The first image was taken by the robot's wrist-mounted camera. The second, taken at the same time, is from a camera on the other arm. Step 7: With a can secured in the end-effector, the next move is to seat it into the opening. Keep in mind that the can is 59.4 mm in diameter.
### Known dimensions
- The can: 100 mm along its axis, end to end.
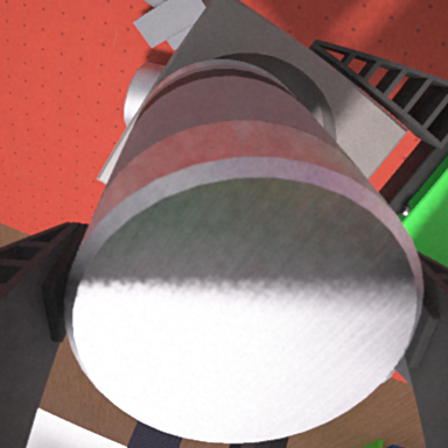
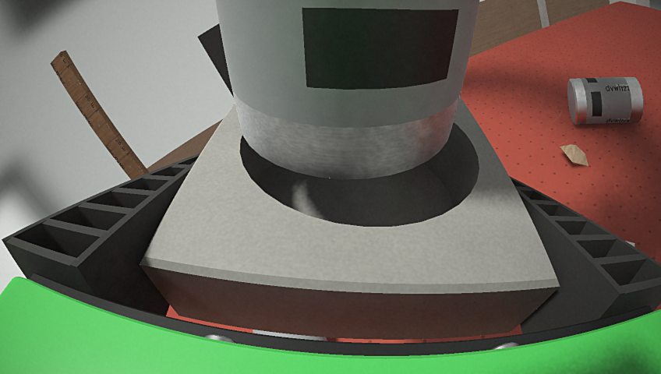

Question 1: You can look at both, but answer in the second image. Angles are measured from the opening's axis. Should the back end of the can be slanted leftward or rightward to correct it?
It should be slanted rightward.
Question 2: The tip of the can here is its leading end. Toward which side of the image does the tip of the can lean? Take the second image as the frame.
Right
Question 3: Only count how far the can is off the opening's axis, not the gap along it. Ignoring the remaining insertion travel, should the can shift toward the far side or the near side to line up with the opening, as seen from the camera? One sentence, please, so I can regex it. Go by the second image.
It should shift toward the near side.
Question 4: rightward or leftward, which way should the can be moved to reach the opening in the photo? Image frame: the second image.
rightward
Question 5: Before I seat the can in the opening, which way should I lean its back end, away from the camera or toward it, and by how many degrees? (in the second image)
Away from the camera, by 4 degrees.
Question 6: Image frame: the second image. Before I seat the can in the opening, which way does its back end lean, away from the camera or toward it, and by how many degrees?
Toward the camera, by 4 degrees.
